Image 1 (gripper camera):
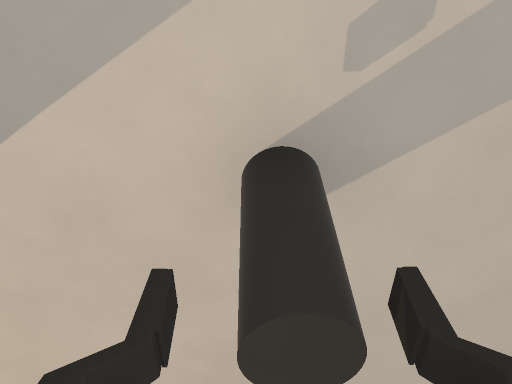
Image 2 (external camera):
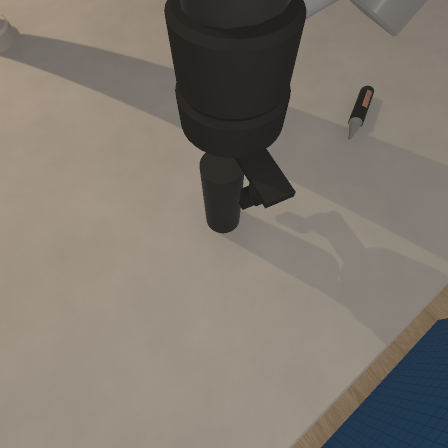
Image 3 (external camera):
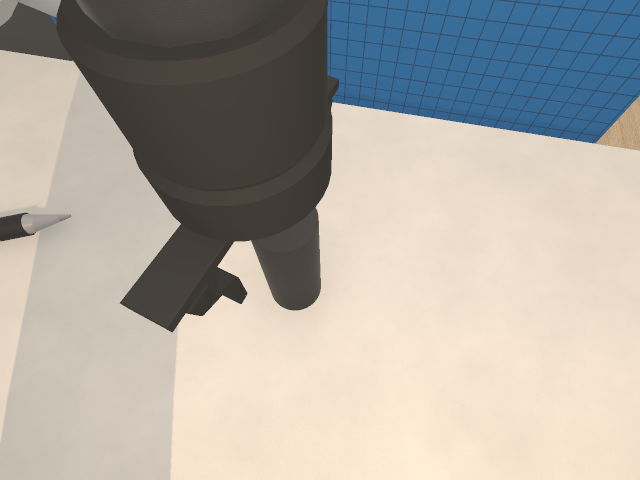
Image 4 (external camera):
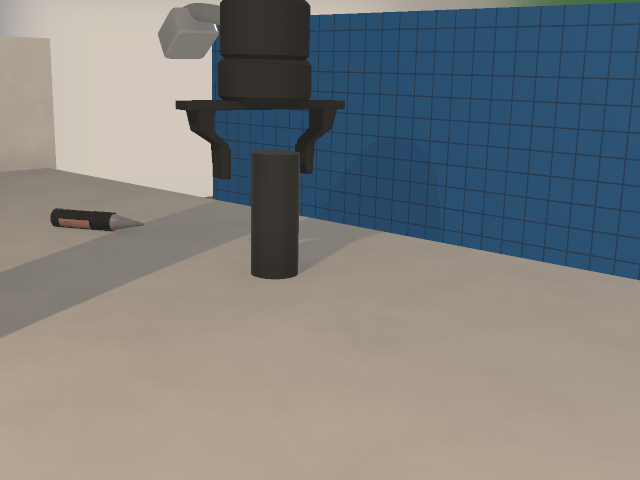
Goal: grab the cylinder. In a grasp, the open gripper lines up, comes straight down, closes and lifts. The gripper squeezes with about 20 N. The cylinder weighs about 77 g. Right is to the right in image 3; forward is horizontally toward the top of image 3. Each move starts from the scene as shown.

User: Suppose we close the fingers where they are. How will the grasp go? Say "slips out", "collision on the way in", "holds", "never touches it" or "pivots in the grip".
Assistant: holds

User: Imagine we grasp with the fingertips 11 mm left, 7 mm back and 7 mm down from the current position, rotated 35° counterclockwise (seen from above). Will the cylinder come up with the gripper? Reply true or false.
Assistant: false

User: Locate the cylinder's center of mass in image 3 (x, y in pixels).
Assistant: (290, 259)

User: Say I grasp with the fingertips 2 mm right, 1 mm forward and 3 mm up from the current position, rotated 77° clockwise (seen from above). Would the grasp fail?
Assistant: No

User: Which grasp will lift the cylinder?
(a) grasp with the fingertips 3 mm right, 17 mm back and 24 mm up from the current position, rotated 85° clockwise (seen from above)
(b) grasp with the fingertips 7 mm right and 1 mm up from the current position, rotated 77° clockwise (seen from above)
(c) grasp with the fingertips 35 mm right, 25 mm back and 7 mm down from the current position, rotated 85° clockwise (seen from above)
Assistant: (b)

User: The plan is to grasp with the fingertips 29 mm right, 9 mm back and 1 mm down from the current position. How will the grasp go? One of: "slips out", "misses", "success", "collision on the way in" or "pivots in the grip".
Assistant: slips out

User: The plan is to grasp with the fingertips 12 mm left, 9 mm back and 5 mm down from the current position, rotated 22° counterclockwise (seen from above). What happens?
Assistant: A finger catches its edge, and pushes it aside.

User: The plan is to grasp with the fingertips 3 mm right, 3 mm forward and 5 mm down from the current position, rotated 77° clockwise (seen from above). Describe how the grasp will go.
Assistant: It's held firmly, and lifts cleanly.
